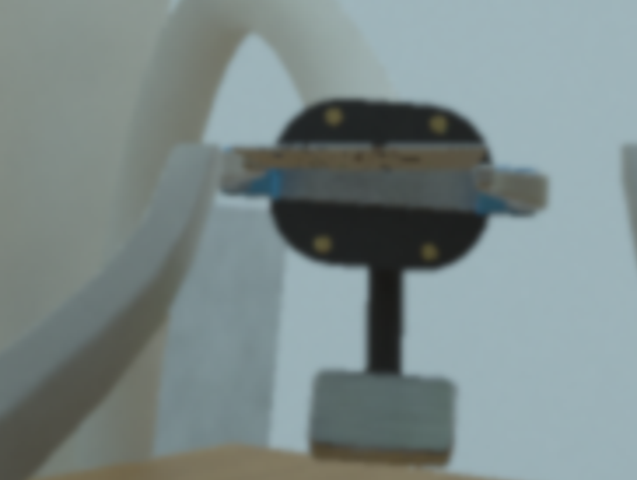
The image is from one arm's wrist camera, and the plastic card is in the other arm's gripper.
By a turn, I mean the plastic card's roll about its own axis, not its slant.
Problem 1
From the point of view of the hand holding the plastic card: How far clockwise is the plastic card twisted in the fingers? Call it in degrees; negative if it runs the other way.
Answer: 4
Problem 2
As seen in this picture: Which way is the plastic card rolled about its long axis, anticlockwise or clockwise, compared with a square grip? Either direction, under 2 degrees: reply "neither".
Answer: Anticlockwise
